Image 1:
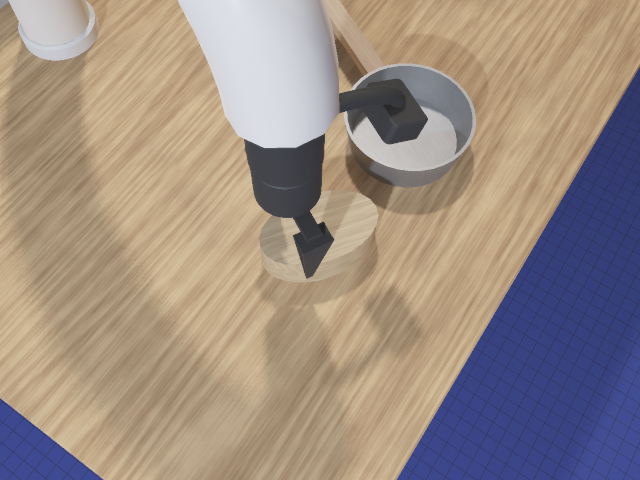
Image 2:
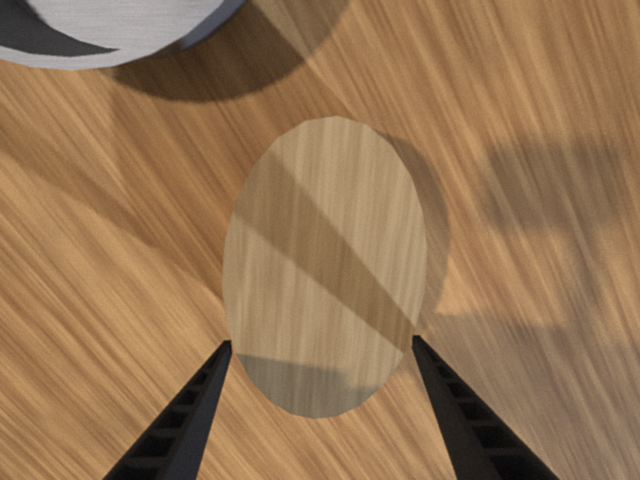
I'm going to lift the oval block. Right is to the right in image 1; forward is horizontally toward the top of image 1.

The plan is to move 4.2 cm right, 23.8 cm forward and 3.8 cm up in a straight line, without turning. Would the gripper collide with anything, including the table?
Yes.
